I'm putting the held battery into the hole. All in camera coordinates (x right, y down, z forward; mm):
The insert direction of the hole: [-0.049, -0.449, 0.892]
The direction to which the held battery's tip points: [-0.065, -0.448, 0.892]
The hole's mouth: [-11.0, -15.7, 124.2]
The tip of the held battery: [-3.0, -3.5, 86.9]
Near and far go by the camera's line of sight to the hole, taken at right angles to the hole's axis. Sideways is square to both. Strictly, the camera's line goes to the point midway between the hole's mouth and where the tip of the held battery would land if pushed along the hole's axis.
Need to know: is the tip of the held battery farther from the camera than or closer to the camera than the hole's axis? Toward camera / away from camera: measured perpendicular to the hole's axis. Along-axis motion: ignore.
closer
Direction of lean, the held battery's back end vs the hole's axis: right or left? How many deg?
1° right
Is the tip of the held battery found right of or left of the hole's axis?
right
